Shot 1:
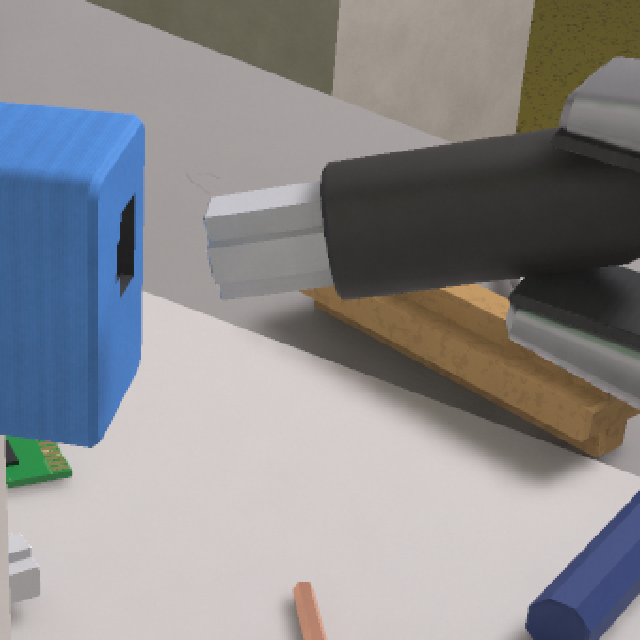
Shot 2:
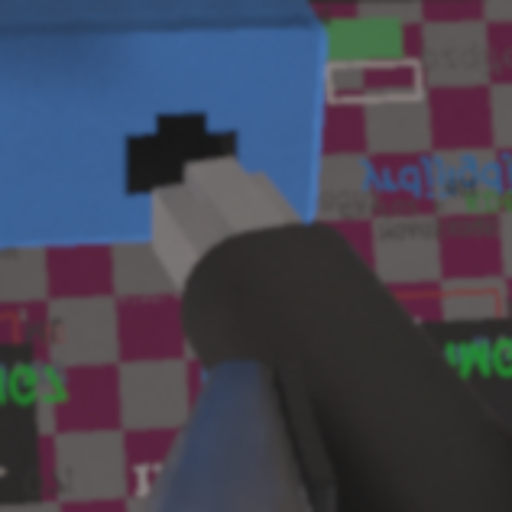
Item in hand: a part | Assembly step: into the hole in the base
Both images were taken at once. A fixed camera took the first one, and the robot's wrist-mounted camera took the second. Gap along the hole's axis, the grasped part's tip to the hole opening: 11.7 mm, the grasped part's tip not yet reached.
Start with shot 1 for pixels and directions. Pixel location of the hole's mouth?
(127, 245)
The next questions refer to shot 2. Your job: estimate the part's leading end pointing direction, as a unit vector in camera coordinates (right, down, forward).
[-0.34, -0.58, 0.74]
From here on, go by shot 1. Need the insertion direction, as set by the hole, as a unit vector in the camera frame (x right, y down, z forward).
[-0.96, -0.14, 0.25]
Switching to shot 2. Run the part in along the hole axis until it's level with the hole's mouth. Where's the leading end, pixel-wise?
(192, 159)
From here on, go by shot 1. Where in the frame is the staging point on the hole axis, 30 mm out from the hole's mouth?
(357, 272)
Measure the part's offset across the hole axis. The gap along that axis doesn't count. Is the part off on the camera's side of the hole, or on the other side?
the camera's side
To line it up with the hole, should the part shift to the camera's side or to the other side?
the other side
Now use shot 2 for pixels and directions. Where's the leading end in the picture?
(206, 208)
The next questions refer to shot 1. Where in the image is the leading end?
(215, 249)
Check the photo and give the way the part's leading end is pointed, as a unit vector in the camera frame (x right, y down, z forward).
[-0.95, 0.10, 0.30]
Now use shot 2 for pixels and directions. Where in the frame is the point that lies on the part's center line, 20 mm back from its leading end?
(286, 318)
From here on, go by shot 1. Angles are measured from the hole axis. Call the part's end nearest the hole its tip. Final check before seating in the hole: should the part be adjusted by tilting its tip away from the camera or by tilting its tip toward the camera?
It should be adjusted by tilting its tip 2° toward the camera.
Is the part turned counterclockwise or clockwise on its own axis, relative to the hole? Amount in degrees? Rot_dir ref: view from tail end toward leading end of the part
0°
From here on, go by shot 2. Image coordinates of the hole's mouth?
(181, 163)
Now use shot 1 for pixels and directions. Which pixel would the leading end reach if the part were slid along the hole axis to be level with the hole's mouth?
(126, 238)
